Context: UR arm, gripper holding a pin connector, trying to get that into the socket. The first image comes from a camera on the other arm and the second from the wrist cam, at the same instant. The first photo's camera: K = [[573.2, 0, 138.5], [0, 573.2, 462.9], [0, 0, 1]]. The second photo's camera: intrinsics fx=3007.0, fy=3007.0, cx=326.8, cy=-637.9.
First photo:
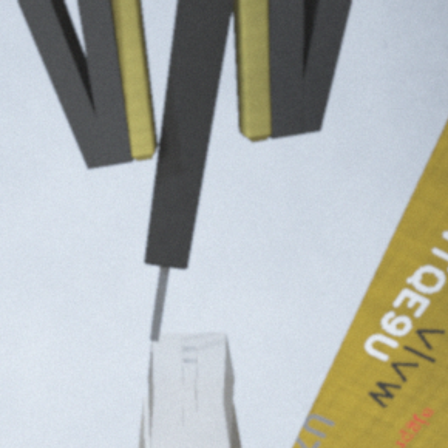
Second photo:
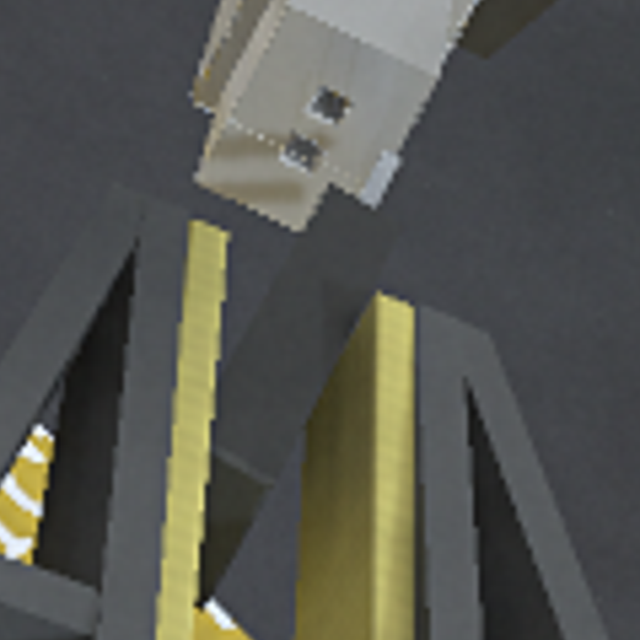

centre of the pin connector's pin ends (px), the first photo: (154, 333)
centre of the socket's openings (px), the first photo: (190, 353)
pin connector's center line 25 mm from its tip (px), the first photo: (193, 73)
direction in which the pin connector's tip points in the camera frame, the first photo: [-0.12, 0.81, 0.58]
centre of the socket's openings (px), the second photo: (315, 130)
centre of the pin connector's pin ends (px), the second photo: (375, 185)
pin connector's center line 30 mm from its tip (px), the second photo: (220, 477)
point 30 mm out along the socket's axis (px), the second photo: (235, 465)
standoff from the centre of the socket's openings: 2.5 mm
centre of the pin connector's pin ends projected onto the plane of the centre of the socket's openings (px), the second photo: (380, 161)
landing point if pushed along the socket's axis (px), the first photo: (155, 353)
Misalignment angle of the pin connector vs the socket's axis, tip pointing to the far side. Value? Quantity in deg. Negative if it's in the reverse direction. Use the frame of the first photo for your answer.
1
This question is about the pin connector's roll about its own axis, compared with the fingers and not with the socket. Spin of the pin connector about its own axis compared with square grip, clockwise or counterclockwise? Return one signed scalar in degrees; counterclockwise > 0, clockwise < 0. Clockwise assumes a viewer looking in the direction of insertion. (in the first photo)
0
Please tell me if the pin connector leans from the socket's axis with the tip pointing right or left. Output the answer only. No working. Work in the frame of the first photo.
left
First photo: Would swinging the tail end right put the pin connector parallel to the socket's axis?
no
